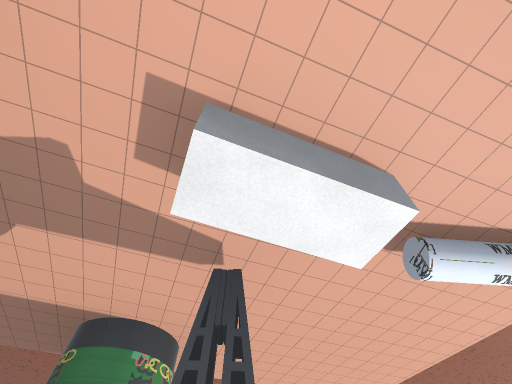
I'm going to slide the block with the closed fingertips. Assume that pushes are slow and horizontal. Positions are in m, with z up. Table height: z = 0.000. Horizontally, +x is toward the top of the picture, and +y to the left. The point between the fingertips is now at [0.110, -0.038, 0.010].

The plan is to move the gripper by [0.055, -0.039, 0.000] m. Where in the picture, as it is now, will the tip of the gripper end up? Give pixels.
[356, 164]

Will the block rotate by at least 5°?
Yes

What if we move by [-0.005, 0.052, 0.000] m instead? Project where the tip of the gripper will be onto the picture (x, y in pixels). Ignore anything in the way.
[104, 285]
